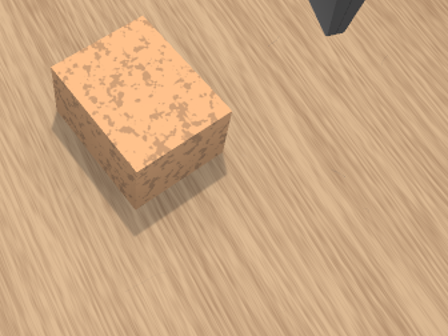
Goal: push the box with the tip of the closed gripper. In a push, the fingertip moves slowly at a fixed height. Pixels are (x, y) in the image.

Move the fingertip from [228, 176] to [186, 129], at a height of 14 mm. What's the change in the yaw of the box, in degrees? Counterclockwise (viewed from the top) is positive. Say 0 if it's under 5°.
11
